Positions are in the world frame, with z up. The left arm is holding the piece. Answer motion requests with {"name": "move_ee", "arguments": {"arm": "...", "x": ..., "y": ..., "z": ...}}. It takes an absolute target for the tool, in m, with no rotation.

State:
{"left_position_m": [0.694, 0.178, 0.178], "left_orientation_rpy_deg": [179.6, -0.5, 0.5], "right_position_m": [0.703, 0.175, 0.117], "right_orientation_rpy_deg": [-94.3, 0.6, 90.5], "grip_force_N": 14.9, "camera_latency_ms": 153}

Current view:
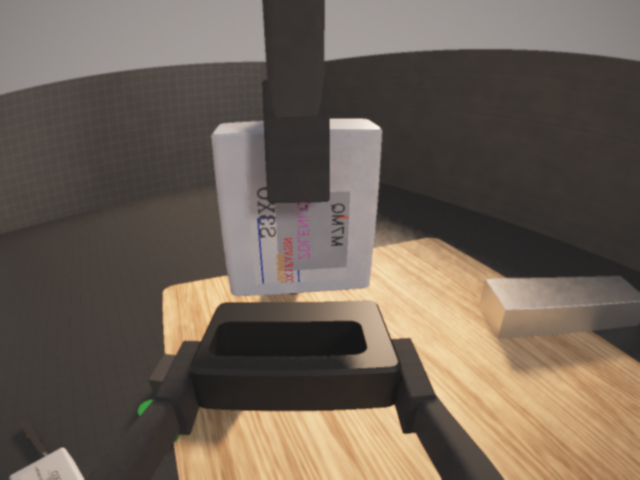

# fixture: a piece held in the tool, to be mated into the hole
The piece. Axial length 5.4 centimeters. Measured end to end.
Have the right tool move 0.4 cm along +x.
{"name": "move_ee", "arguments": {"arm": "right", "x": 0.707, "y": 0.175, "z": 0.117}}
